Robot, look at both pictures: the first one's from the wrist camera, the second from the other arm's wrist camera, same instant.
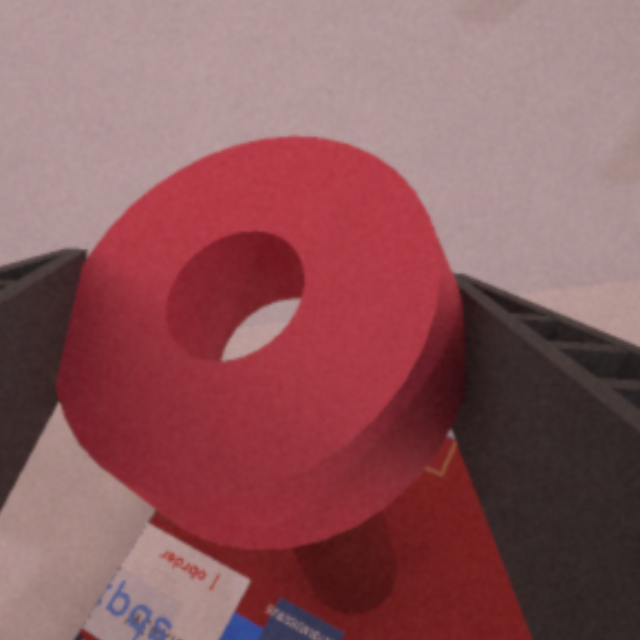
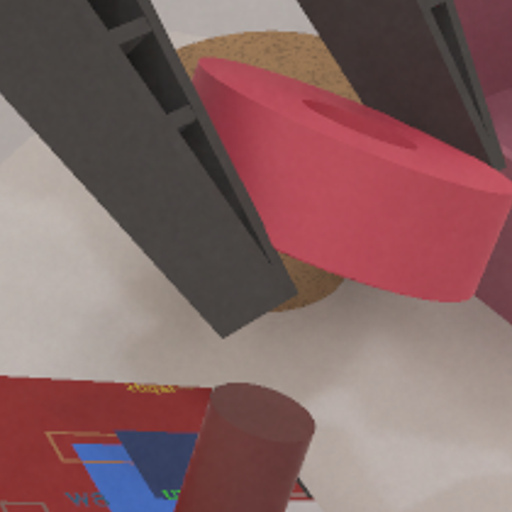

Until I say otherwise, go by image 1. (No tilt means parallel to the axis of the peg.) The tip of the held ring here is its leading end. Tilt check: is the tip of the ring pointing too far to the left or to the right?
right
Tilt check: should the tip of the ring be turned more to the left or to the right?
left
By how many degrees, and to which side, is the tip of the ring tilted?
10° to the right
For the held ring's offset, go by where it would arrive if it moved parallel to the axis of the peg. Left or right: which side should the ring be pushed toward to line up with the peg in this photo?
left
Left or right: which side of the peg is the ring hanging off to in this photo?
right
